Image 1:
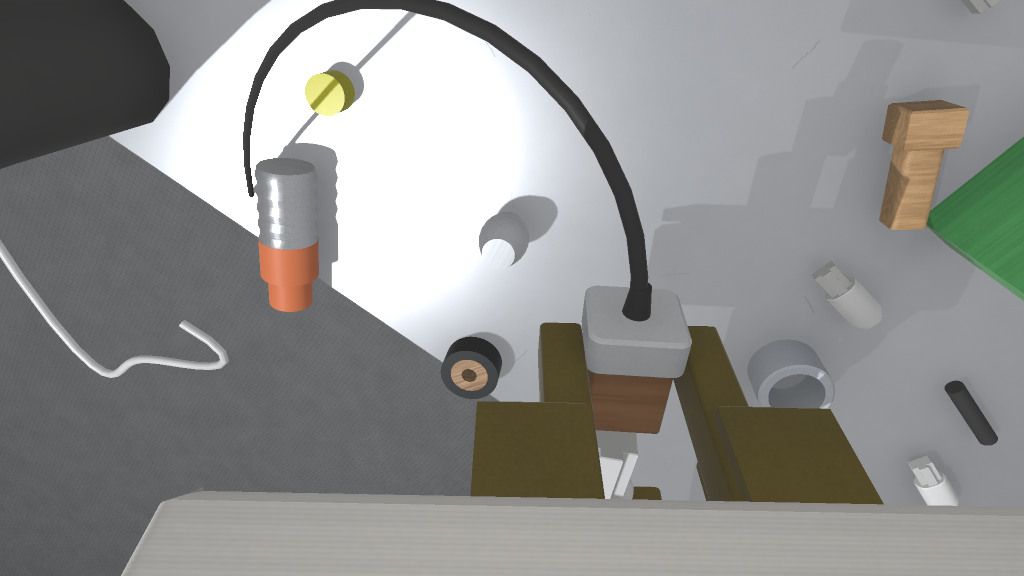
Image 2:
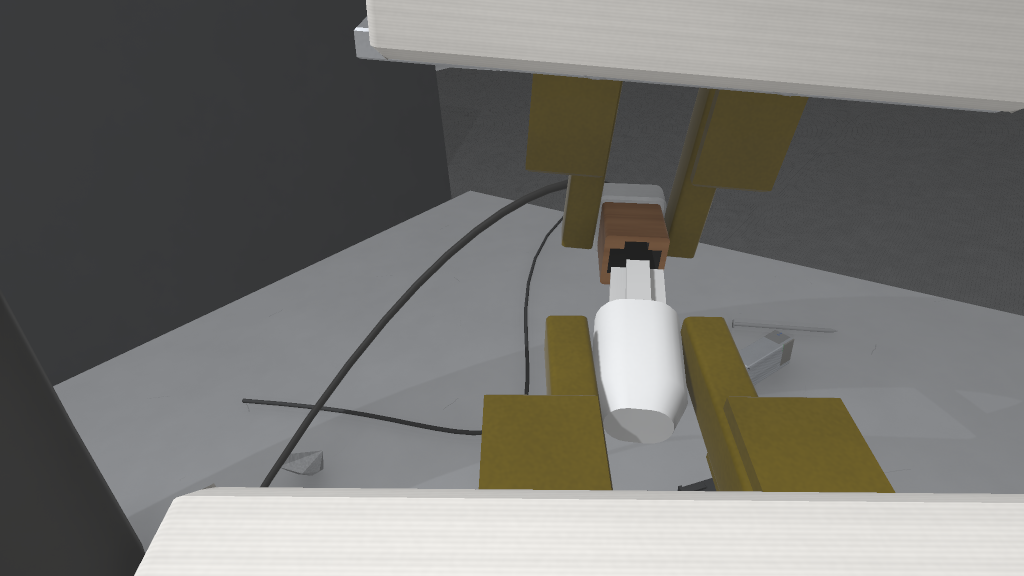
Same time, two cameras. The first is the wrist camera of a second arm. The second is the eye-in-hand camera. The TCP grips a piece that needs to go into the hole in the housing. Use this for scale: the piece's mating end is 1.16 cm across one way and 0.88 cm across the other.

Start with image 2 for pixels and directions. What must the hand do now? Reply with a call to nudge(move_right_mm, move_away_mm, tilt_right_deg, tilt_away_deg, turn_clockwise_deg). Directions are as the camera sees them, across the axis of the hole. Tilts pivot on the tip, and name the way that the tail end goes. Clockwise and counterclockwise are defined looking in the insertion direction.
nudge(0.2, 1.5, 5, 1, 3)
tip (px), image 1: (610, 438)
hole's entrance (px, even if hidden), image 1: (618, 404)
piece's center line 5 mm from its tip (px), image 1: (606, 453)
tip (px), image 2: (635, 279)
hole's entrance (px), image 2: (633, 261)
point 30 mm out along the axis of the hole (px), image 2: (647, 347)
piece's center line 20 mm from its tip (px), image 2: (636, 337)
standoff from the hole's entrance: 9 mm
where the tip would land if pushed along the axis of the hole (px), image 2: (632, 256)
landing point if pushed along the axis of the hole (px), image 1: (616, 409)
